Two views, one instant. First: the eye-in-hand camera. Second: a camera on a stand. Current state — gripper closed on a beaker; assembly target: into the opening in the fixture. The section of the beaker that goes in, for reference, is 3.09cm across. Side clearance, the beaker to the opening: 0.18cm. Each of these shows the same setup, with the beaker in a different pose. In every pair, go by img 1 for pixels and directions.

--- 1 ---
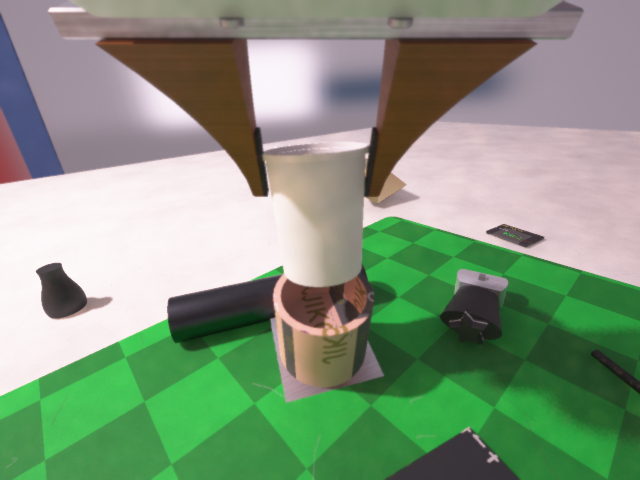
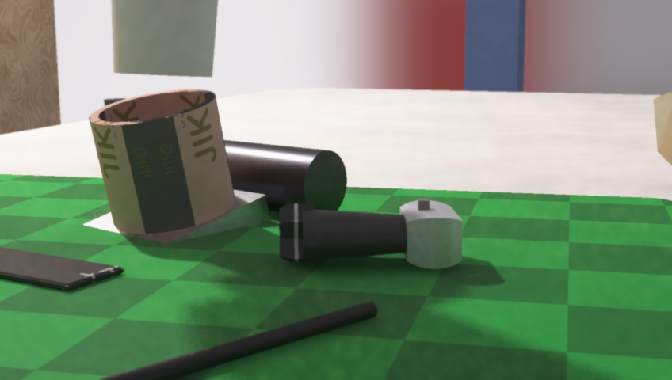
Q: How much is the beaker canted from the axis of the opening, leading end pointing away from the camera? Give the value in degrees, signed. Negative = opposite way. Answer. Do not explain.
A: -15
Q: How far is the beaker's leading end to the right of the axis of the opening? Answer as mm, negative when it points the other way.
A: -0.6
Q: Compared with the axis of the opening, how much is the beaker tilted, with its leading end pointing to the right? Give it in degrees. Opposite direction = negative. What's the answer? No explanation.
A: 4
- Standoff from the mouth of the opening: 8.7 mm

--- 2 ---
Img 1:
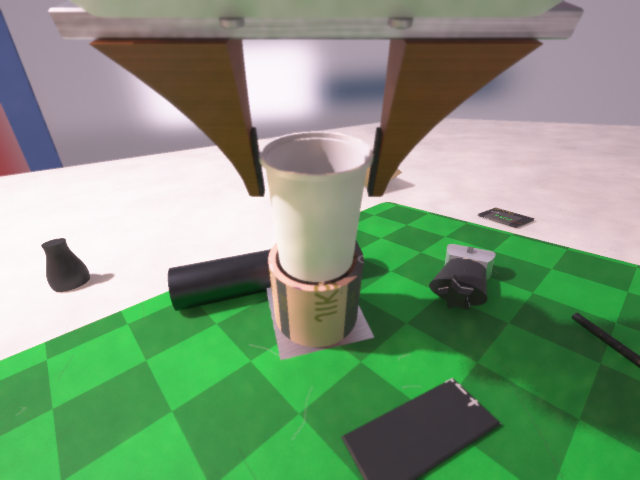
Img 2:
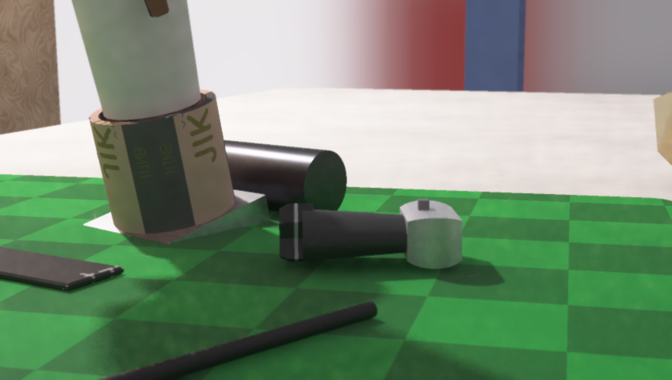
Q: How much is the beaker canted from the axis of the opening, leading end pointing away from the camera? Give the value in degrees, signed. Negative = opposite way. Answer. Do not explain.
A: 0
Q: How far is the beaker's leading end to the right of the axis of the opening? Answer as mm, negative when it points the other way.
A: 0.0
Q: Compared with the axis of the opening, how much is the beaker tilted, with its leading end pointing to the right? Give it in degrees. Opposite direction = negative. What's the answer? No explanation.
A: 0
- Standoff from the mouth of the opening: 0.2 mm

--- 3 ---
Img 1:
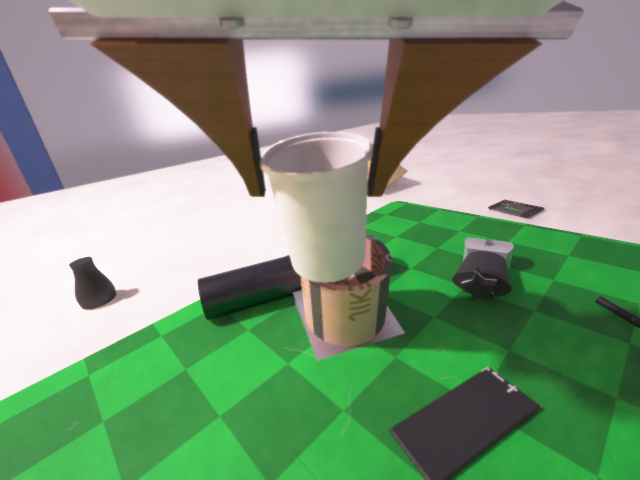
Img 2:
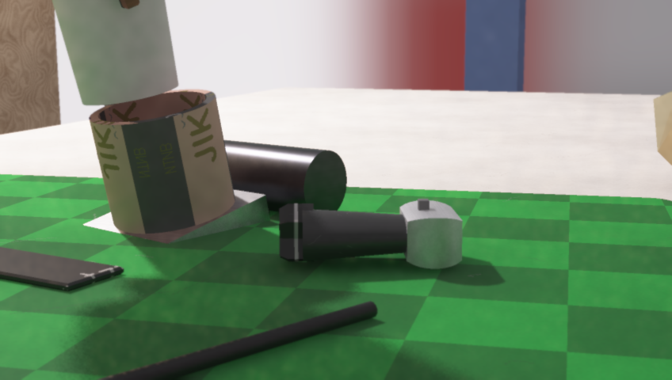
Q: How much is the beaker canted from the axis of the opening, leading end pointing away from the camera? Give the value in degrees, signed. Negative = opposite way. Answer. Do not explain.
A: -1
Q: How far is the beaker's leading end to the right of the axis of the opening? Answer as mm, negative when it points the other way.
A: -7.2
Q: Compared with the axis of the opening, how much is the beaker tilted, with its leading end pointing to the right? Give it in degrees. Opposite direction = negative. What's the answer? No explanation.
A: 4
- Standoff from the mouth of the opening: 4.0 mm

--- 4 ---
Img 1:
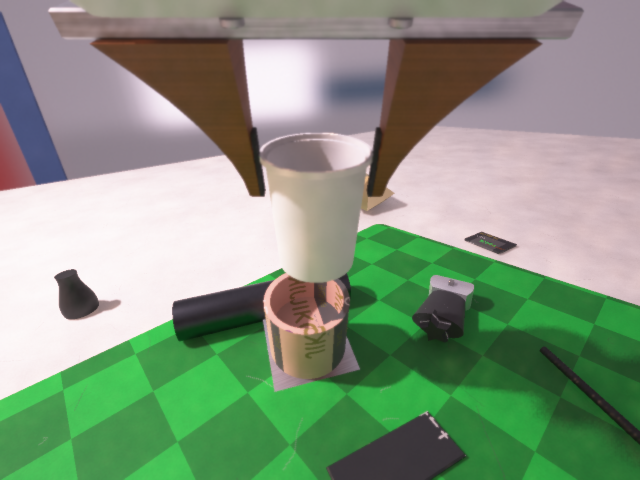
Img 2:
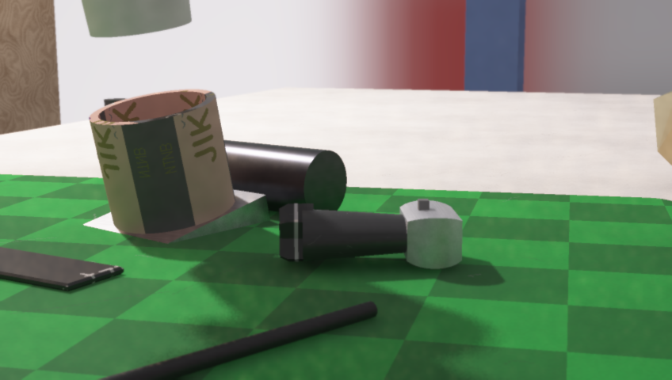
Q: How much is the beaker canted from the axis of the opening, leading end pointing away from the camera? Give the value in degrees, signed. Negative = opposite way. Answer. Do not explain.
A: -2
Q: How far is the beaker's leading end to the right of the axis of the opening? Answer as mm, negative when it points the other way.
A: 4.5
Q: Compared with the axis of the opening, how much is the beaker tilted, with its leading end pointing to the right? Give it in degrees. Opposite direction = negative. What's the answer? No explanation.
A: 0
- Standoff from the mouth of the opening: 25.4 mm

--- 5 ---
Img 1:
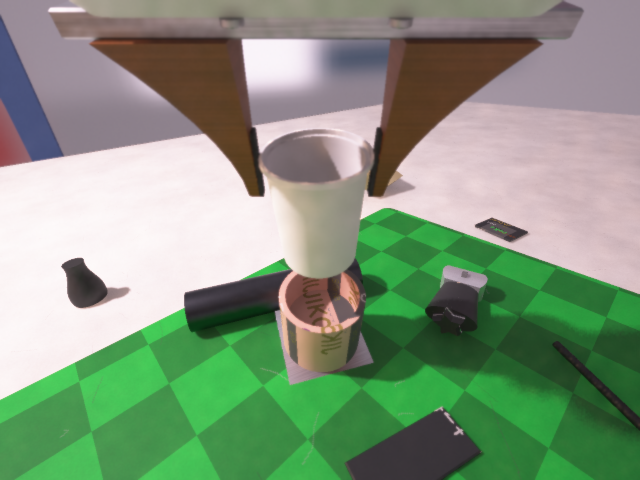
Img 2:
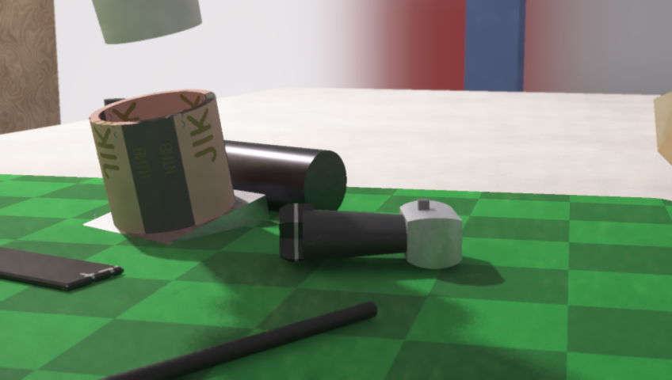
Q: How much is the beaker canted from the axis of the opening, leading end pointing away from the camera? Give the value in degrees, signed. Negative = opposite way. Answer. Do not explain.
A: 1
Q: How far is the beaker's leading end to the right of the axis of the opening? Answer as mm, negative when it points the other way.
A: -1.7
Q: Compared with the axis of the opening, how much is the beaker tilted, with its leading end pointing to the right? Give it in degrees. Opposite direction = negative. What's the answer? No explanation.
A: 2
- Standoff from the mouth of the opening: 22.3 mm

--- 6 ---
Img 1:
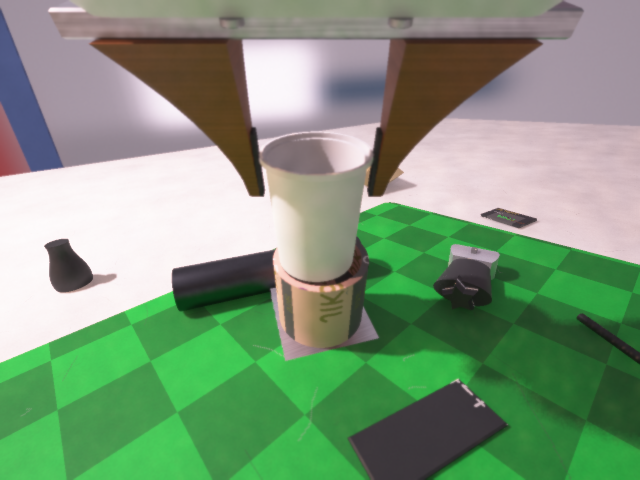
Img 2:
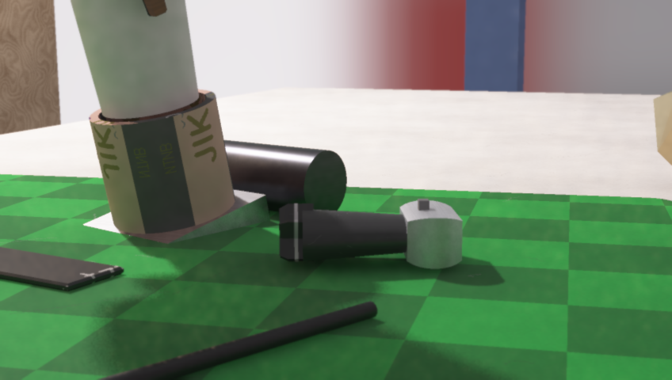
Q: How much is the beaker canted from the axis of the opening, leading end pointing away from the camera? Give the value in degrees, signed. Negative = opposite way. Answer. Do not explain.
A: 0
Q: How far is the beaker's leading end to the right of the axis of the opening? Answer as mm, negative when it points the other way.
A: -2.1
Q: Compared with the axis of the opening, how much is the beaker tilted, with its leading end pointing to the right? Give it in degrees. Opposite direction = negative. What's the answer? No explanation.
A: 0
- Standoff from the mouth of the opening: 0.2 mm
